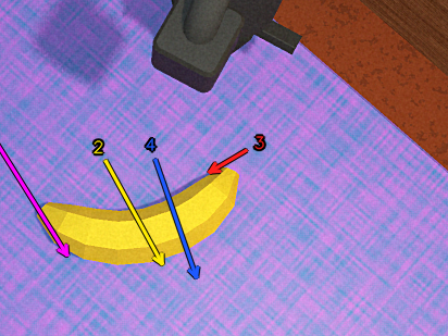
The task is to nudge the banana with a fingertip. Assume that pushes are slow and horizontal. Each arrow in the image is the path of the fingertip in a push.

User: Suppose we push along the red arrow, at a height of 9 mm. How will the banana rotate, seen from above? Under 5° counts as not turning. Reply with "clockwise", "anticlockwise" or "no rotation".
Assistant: no rotation
